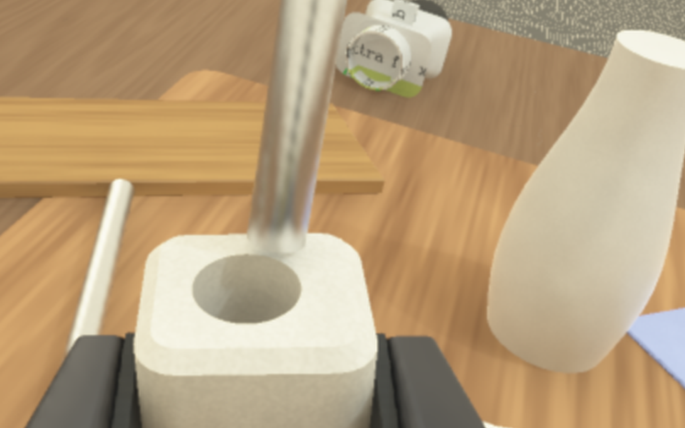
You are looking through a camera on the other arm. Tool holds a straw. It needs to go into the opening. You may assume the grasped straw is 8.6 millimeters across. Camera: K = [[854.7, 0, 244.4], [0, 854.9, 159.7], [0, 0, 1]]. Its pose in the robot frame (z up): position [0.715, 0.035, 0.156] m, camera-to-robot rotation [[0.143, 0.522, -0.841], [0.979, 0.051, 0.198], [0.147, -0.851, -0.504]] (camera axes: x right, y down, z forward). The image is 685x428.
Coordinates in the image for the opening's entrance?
[246, 287]
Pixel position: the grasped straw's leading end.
[276, 239]
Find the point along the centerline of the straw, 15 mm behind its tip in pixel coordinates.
[291, 141]
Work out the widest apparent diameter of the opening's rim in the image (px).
110
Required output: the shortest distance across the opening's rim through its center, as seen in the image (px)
70
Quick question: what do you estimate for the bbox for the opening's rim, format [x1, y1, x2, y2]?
[191, 254, 301, 324]
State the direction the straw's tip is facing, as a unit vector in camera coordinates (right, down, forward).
[-0.13, 0.93, 0.35]
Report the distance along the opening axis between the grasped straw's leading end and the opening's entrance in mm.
1.6 mm
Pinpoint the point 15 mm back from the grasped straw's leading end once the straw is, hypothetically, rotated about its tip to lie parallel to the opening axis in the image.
[277, 148]
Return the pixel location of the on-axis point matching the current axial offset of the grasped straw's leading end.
[246, 278]
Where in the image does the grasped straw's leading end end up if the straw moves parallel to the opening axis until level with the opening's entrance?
[275, 247]
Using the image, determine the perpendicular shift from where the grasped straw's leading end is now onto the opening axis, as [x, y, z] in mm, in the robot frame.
[8.2, -5.5, -0.7]
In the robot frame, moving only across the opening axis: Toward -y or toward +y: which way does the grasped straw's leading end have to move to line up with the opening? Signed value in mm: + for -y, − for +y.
+5.5
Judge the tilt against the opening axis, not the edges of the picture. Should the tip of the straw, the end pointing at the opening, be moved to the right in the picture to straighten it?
Yes
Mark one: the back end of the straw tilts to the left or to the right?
right
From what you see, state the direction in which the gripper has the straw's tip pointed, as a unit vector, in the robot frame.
[0.17, -0.01, -0.98]
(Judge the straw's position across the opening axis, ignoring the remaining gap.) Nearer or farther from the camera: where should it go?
nearer
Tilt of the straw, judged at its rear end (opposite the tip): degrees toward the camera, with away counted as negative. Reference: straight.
-10.3°
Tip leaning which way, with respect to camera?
Toward the camera.
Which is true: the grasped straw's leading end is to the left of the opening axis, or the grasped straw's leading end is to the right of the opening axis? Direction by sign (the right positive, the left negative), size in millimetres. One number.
+4.1
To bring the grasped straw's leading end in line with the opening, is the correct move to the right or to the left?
Left
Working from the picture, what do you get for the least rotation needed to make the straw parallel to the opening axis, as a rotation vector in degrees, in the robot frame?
[9, 9, 2]
